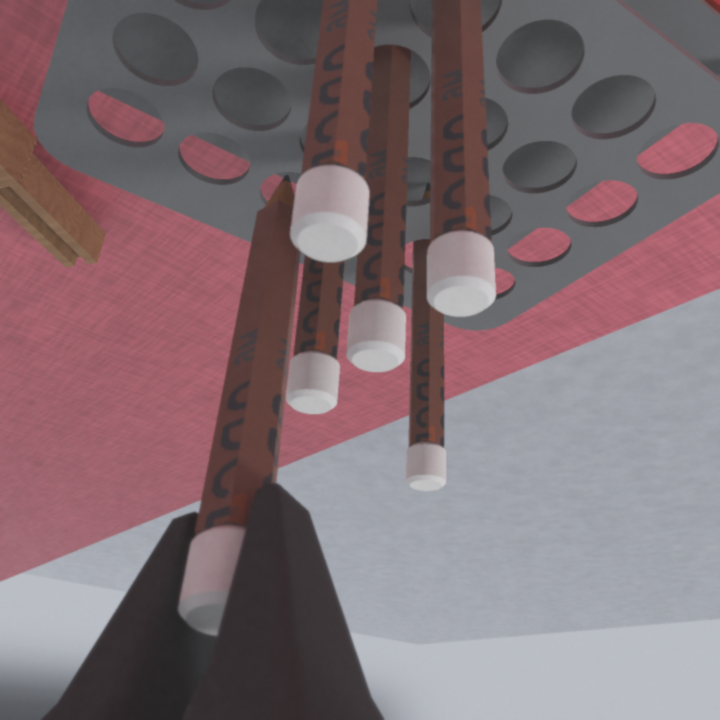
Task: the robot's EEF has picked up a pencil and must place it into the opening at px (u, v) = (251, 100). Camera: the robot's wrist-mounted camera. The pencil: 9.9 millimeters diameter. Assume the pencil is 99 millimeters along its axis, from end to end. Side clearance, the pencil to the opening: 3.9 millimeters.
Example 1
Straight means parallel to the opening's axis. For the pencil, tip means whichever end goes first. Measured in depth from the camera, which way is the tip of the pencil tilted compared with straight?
Away from the camera
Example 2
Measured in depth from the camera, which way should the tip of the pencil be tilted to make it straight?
Toward the camera
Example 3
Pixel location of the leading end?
(287, 176)
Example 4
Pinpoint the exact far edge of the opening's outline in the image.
(248, 129)
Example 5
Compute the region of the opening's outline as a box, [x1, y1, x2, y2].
[212, 67, 291, 131]
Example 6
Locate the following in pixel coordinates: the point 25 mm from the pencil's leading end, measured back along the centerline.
(277, 244)
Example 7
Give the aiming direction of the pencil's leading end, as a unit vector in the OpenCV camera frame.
[0.00, -0.70, 0.72]
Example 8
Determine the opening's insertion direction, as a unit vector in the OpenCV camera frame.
[0.05, -0.87, 0.48]
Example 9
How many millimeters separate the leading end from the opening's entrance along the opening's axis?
21 mm
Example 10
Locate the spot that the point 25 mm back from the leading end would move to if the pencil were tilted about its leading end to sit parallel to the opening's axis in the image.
(273, 271)
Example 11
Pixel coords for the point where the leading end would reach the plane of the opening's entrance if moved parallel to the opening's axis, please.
(296, 109)
